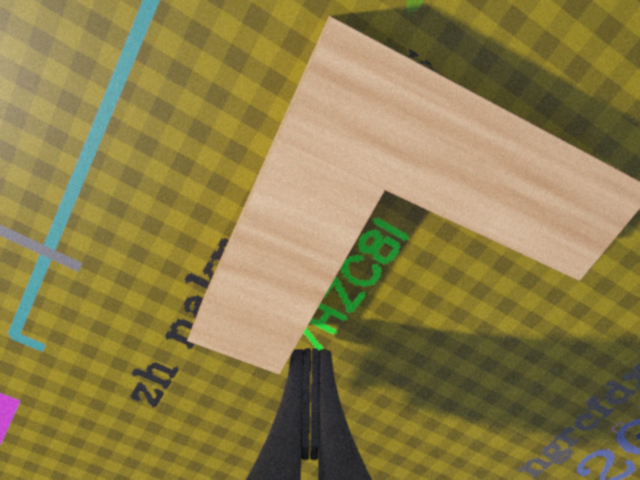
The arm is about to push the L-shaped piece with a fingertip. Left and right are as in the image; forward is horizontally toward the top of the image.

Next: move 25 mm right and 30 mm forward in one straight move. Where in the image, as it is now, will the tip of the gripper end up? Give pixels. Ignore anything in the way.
(403, 264)

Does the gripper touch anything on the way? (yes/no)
no

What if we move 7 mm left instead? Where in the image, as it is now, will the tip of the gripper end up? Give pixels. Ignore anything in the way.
(286, 355)

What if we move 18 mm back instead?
(311, 401)

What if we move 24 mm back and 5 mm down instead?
(312, 406)
